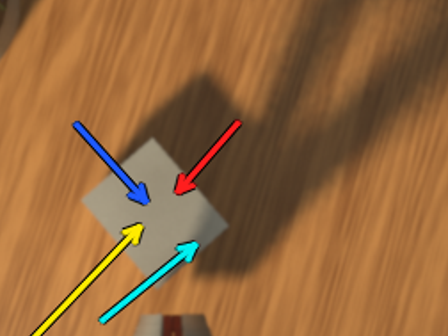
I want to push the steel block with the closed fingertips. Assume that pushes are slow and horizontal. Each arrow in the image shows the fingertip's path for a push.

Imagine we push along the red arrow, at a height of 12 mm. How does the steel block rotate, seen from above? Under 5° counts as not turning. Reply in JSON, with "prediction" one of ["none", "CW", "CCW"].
{"prediction": "none"}
